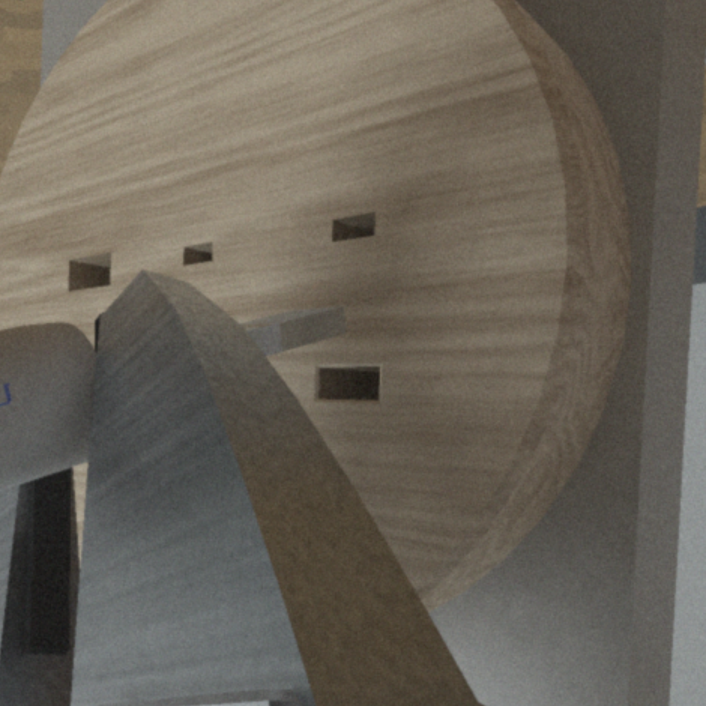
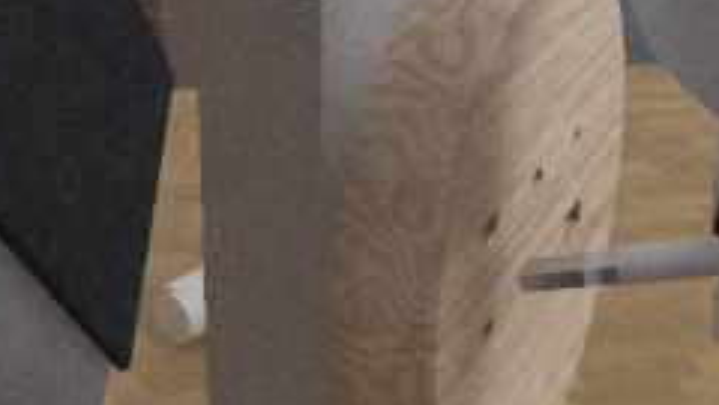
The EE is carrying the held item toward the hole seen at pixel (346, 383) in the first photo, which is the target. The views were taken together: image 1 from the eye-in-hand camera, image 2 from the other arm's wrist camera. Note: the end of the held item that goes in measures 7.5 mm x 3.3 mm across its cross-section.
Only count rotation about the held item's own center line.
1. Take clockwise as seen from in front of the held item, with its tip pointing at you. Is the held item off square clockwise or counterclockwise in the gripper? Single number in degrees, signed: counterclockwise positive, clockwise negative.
+27

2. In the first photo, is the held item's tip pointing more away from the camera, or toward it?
away

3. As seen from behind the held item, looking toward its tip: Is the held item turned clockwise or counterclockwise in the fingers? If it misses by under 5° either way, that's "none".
clockwise

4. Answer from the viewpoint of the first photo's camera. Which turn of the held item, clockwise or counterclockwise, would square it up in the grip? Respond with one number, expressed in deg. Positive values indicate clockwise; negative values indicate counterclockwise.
-27

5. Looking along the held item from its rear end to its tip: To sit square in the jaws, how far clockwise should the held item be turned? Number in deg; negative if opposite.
-27
